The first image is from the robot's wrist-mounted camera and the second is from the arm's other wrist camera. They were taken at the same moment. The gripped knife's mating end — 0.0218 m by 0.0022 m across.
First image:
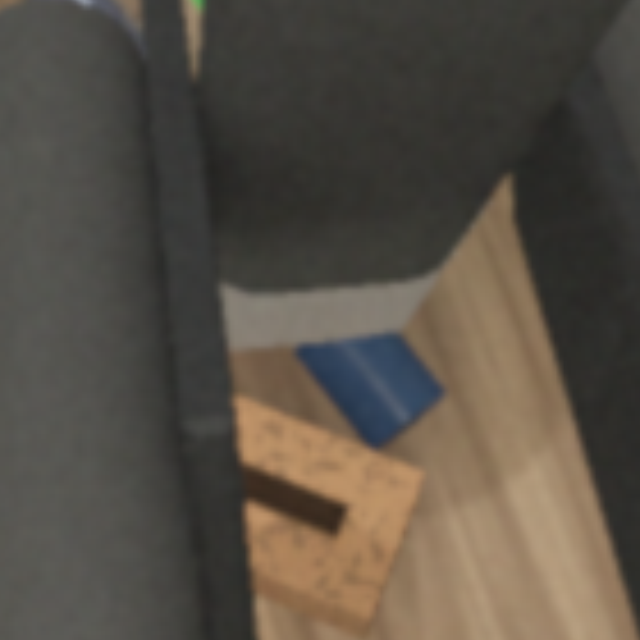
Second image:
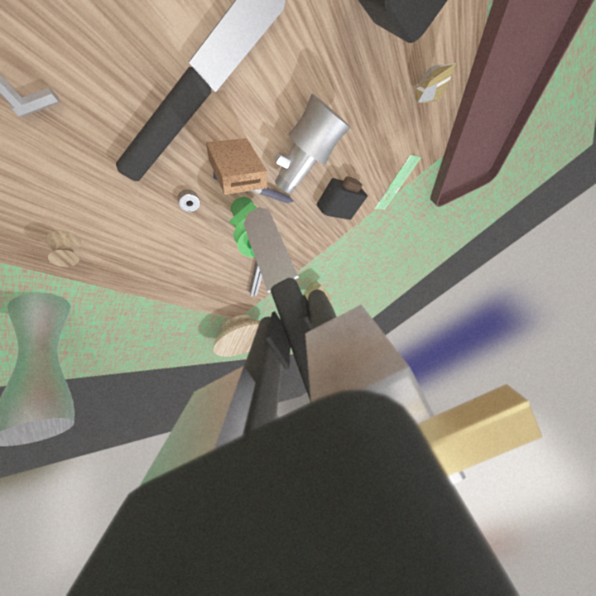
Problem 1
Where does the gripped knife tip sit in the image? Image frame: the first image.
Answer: (273, 340)

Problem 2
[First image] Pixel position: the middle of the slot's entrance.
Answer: (232, 476)

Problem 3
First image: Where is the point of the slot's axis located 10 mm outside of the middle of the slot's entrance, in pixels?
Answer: (228, 465)

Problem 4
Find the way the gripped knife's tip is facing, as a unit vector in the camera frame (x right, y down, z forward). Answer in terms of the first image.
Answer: [-0.02, 0.32, 0.95]

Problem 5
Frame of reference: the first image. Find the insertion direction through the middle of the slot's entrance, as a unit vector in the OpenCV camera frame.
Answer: [0.05, 0.34, 0.94]

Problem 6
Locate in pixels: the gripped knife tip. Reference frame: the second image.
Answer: (253, 210)

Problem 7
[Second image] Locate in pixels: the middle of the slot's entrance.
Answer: (245, 182)

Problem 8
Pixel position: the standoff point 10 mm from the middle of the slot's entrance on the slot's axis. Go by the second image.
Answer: (250, 190)

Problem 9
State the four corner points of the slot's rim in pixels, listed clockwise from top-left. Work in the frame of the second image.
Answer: (230, 183), (260, 178), (260, 182), (231, 187)

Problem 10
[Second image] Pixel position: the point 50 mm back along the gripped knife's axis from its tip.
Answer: (272, 258)

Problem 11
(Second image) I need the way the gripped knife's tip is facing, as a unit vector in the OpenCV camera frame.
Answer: [-0.33, -0.80, 0.50]

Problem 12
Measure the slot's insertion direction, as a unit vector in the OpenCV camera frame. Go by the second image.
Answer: [-0.40, -0.78, 0.48]

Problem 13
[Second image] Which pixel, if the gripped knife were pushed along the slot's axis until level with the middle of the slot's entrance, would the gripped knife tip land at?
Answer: (245, 195)

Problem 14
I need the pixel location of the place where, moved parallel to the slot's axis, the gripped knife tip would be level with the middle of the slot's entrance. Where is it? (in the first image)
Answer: (278, 369)

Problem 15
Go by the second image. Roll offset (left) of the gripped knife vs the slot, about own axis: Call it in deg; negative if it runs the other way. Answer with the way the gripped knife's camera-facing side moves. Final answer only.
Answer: 28

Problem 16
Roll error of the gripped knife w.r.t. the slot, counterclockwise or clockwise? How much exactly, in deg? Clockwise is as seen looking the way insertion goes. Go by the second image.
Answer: Counterclockwise, 28°

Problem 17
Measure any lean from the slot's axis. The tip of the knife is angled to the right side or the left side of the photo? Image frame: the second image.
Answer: It is angled to the right side.

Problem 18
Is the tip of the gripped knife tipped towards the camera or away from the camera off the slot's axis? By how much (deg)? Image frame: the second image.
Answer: Away, 1°

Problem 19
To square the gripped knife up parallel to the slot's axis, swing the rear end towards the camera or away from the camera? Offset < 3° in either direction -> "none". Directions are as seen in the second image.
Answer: none

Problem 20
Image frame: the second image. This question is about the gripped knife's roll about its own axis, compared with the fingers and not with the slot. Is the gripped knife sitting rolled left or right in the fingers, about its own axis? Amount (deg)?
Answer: Right, 1°

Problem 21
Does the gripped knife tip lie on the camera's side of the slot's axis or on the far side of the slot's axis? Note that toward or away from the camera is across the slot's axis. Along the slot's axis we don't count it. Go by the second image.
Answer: Far side

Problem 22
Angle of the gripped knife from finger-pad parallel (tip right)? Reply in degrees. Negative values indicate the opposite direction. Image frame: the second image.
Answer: 2

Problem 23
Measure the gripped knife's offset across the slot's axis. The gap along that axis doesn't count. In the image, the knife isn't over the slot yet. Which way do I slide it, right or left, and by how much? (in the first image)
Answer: Left, 5 mm
